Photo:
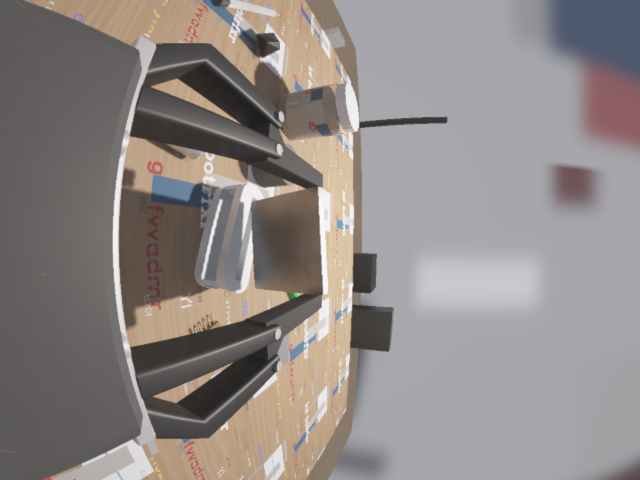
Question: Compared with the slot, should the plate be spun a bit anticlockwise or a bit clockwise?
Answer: clockwise

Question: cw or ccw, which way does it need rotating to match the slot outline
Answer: cw

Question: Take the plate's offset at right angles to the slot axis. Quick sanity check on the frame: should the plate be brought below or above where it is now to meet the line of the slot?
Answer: Above

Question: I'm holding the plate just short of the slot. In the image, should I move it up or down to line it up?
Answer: up

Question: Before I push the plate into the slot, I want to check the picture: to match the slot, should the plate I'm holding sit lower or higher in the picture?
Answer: higher

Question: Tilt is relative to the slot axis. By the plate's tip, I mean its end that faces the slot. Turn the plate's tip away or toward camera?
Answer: toward

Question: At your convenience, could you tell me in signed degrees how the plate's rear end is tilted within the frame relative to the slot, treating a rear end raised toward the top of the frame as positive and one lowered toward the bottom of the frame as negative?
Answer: +4°

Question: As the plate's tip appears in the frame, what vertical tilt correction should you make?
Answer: Tip tilted up
